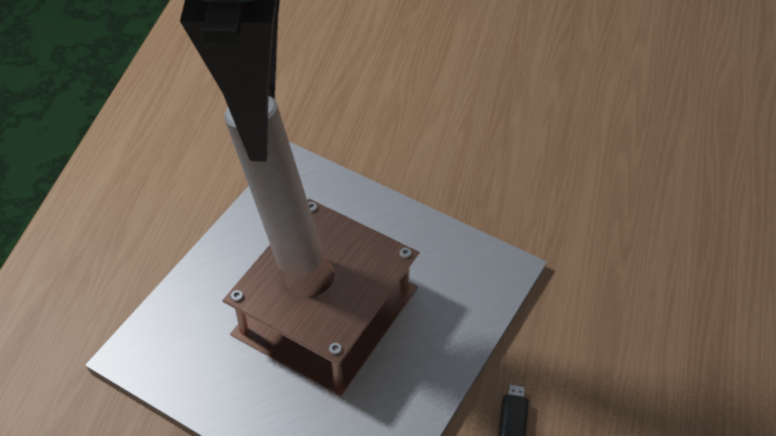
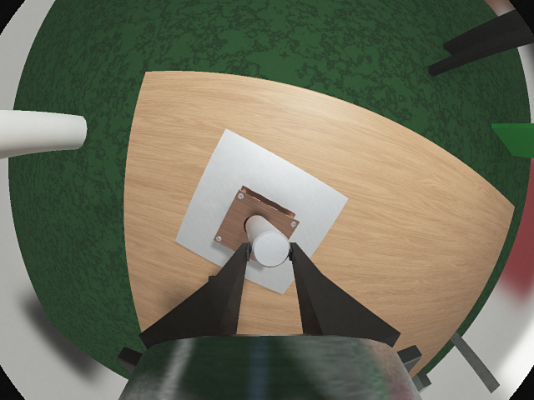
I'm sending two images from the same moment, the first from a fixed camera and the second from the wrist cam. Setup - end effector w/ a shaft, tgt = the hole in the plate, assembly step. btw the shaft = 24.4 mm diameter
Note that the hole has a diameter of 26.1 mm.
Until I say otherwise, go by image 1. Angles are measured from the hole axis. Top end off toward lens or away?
away
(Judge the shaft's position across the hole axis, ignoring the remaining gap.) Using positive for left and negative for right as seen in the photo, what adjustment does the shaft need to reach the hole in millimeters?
-3.4 mm
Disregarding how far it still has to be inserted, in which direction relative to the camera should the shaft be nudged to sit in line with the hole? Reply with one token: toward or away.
toward
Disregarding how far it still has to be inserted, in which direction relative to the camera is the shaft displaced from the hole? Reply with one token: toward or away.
away
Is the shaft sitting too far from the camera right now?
Yes
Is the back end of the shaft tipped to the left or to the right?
left
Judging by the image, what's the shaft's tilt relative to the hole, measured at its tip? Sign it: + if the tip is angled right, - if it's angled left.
9°
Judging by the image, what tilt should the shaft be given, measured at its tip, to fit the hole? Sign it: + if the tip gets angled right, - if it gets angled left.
-9°
